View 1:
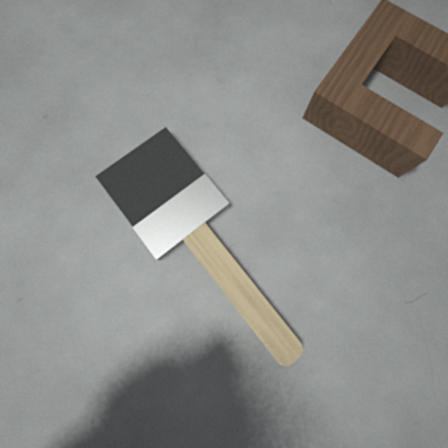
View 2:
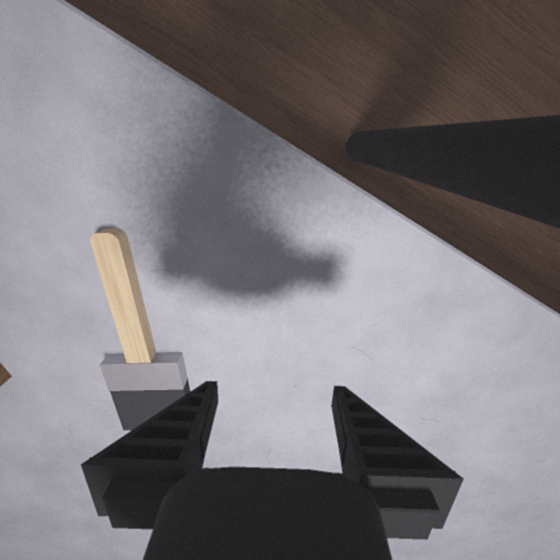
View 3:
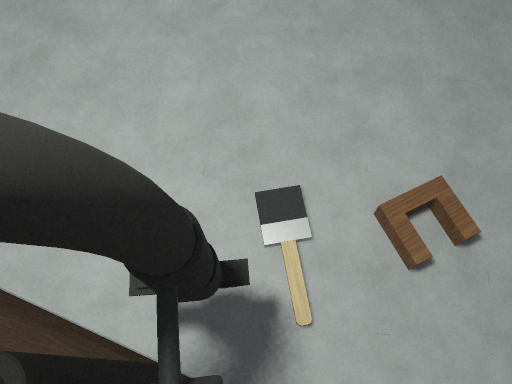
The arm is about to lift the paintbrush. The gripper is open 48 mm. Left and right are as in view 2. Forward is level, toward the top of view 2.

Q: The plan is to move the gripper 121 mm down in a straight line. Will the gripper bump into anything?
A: Yes
